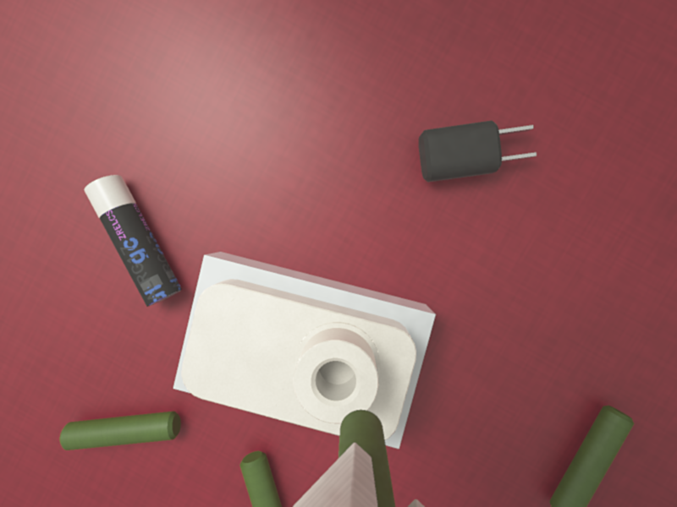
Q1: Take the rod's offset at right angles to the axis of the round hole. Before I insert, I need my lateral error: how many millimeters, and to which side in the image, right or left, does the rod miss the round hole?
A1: 9.1 mm, right
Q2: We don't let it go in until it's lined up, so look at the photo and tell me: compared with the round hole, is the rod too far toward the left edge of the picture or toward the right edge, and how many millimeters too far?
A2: Toward the right edge, 9.1 mm
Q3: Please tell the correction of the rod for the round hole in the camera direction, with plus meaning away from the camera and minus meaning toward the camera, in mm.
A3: -7.2 mm
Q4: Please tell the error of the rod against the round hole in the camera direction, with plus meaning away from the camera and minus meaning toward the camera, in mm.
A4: +7.2 mm
